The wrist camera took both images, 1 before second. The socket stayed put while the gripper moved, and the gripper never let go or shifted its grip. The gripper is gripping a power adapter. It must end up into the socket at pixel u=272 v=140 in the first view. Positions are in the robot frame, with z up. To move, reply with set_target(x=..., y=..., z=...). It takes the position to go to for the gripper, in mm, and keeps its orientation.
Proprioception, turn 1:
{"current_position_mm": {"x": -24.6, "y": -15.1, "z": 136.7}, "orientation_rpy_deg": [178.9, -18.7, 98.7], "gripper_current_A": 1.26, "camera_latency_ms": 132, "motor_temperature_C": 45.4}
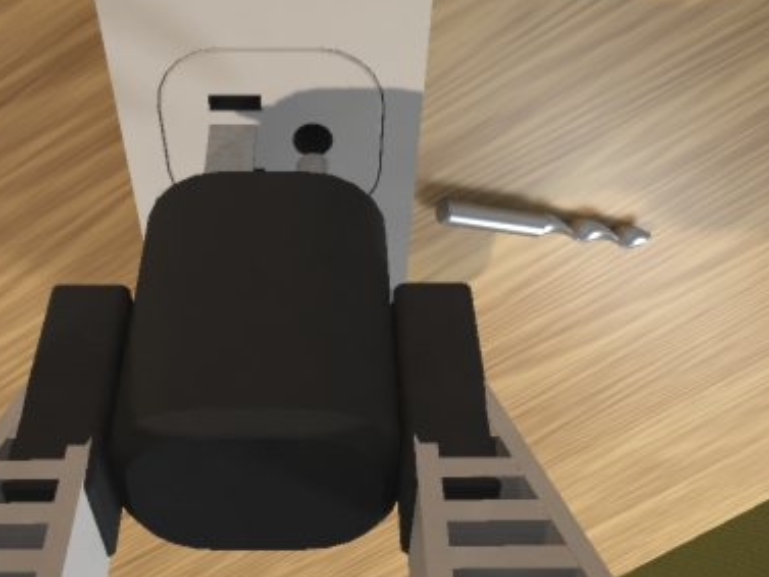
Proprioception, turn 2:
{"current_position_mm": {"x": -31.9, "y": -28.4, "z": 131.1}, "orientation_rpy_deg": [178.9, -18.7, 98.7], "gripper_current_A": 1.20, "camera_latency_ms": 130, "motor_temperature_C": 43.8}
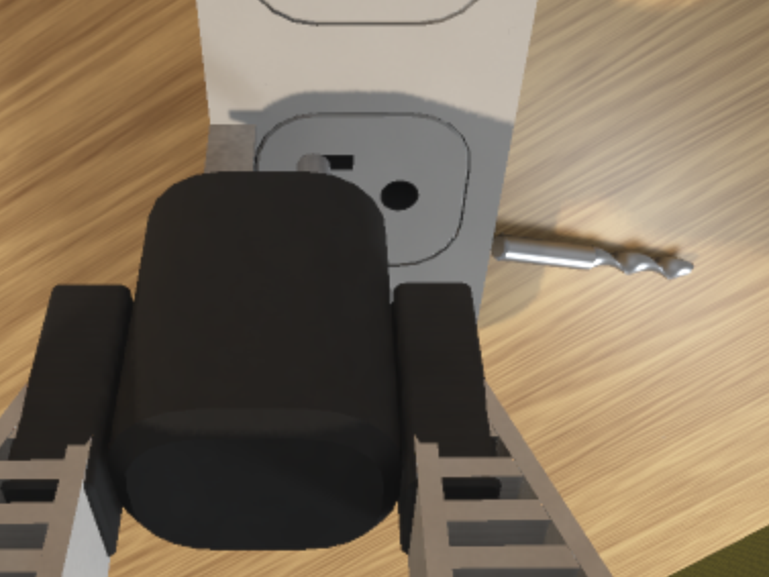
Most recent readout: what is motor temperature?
43.8 C

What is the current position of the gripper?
{"x": -31.9, "y": -28.4, "z": 131.1}

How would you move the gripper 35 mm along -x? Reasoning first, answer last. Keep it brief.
Now at {"x": -31.9, "y": -28.4, "z": 131.1}
Move by {"x": -35.0, "y": 0.0, "z": 0.0}
x: -31.9 - 35.0 = -66.9
y: -28.4 + 0.0 = -28.4
z: 131.1 + 0.0 = 131.1
=> set_target(x=-66.9, y=-28.4, z=131.1)
